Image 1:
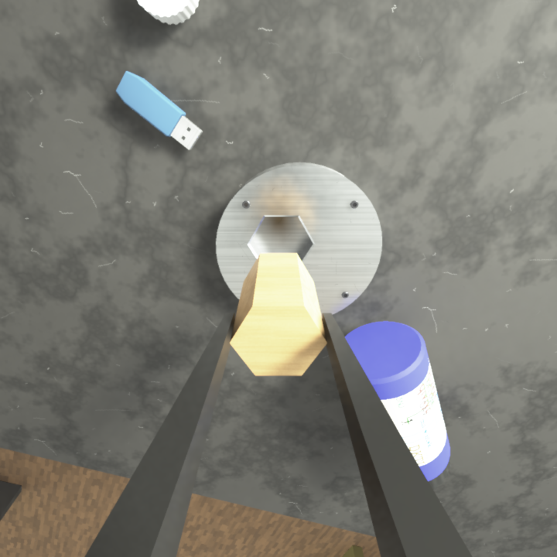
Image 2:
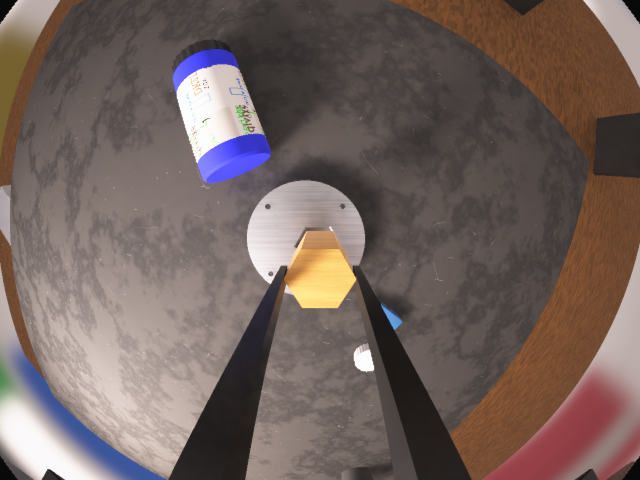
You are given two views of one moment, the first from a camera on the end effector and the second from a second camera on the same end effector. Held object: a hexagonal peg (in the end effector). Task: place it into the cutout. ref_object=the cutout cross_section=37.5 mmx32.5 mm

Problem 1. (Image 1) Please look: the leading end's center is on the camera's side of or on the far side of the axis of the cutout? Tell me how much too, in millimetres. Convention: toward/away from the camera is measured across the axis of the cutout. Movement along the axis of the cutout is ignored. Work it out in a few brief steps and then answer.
Image 1: leading end at [278, 281], cutout at [281, 244]
Image 2: leading end at [320, 253], cutout at [317, 247]
Let g be the gap along the axis, d the offset away from image 1's camera, and s the offset to the right in image 1
s ≈ -1.8 mm
In image 1 it looks 17.9 mm out along the axis: 0.33 g + 0.94 d + 0.01 s = 17.9
In image 2 it looks 3.8 mm out along the axis: 0.23 g - 0.97 d + 0.05 s = 3.8
Solving: g = 39.2 mm, d = 5.3 mm
Answer: Far side, 5.3 mm
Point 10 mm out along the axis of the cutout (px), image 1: [281, 250]
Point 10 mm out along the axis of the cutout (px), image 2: [317, 250]
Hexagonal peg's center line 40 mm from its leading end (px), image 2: [320, 273]
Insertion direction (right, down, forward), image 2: [0.00, -0.20, 0.98]
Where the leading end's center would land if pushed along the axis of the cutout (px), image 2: [320, 240]
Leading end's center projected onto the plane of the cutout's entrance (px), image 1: [278, 252]

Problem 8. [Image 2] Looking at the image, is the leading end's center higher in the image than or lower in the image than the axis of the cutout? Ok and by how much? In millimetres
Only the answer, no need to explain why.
Higher, 5.2 mm
